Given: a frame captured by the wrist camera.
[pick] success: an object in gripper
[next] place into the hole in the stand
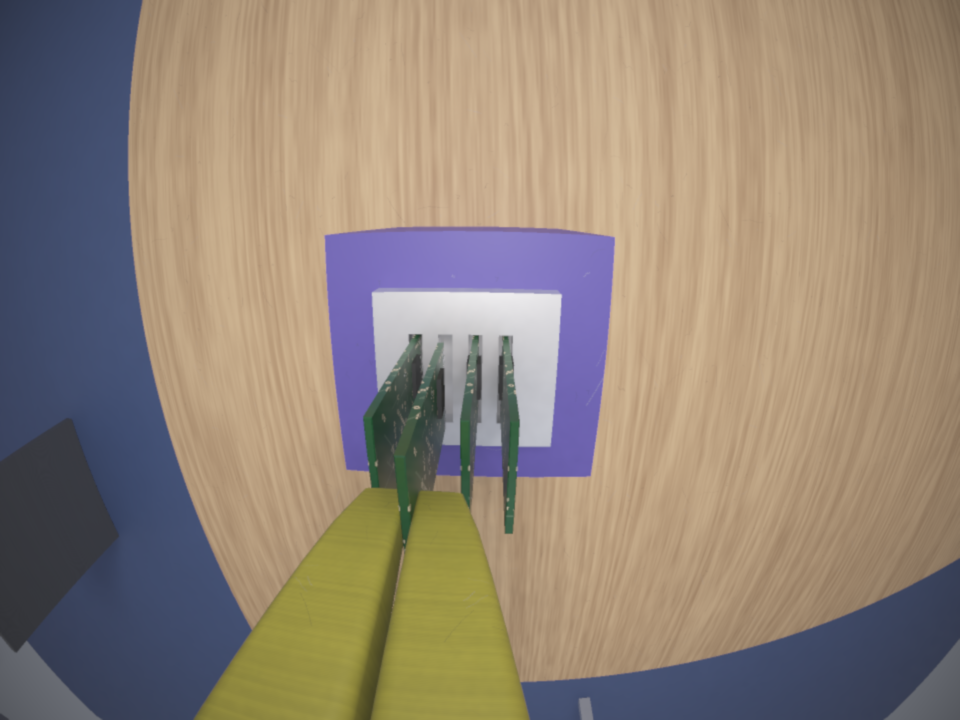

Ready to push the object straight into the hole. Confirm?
Yes. It's lined up and straight, so push it straight in.
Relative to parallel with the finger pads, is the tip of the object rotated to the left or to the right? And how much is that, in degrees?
0 degrees
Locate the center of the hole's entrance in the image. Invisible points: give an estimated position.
[445, 380]
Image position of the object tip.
[441, 386]
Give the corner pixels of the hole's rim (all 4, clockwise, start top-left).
[438, 334], [452, 334], [453, 422], [440, 422]
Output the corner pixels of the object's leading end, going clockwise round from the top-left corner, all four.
[437, 342], [444, 342], [445, 427], [439, 427]
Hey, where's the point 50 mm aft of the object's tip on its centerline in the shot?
[410, 504]
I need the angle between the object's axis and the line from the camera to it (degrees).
23 degrees
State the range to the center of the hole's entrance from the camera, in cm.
12.0 cm
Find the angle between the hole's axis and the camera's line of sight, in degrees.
22 degrees
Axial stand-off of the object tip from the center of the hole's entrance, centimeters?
0.70 cm
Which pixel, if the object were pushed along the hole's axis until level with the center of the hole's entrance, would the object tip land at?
[444, 376]
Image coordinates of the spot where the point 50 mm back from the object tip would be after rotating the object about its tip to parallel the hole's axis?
[408, 503]
